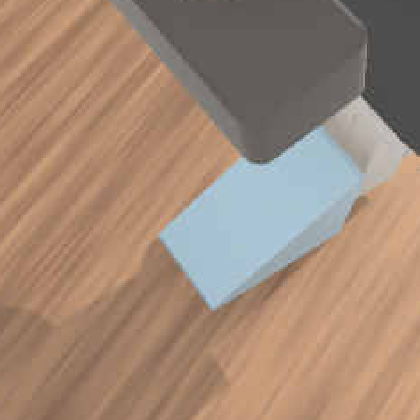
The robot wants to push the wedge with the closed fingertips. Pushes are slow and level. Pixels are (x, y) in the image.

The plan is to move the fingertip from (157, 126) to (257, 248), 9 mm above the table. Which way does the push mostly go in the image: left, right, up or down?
down

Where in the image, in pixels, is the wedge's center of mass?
(272, 205)

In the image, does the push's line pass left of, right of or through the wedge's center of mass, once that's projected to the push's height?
Left of it

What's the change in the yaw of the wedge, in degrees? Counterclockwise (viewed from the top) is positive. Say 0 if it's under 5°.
32
